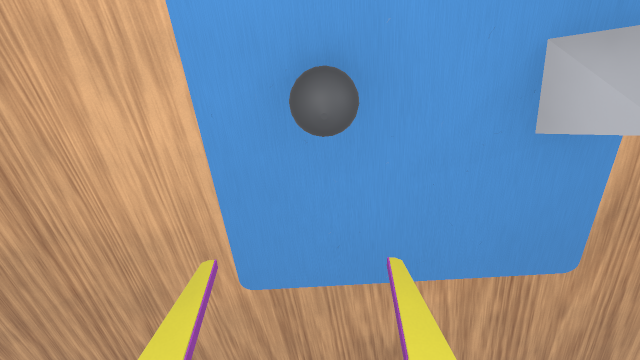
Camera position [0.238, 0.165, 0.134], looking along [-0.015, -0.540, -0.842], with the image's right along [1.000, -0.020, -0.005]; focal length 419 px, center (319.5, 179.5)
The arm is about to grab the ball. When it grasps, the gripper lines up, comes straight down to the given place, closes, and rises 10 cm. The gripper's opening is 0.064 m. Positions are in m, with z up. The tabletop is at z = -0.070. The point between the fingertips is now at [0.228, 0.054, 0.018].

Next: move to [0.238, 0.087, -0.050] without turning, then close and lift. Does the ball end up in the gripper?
Yes.

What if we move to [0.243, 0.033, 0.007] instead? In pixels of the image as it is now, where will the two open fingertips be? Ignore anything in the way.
[263, 281] and [414, 279]

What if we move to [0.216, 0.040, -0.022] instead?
[212, 226] and [347, 224]

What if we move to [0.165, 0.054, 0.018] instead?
[52, 265] and [219, 262]
